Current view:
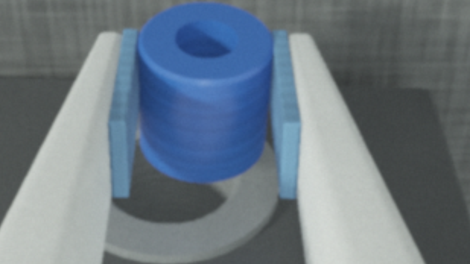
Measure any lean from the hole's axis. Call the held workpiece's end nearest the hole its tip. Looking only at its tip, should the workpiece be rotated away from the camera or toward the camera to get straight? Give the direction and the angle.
Toward the camera, 2°
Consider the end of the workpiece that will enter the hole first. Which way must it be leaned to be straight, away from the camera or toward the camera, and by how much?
Toward the camera, 2°
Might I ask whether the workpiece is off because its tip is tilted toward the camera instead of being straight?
No
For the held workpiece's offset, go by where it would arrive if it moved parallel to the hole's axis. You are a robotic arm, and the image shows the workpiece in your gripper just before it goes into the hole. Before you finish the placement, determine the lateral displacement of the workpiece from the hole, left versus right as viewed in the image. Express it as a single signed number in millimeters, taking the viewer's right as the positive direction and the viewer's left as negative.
+5.4 mm
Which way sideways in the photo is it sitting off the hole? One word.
right
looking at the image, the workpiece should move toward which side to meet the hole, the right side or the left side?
the left side
